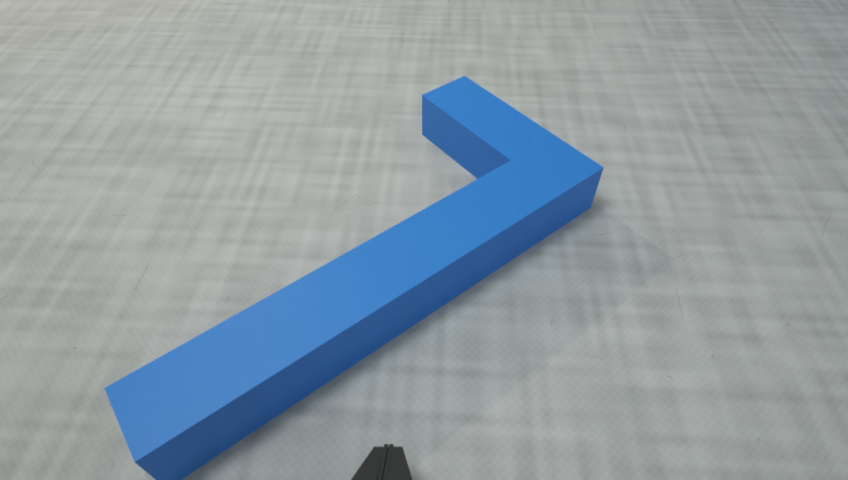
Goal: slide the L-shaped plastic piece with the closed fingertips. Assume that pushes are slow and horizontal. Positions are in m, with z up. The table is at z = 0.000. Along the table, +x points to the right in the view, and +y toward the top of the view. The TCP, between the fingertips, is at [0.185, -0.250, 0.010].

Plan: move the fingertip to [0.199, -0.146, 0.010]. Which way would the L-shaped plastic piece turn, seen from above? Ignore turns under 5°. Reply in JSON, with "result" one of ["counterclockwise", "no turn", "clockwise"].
{"result": "no turn"}

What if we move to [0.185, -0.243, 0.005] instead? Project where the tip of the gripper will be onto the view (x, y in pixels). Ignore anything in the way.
[390, 449]

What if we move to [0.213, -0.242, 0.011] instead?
[495, 435]
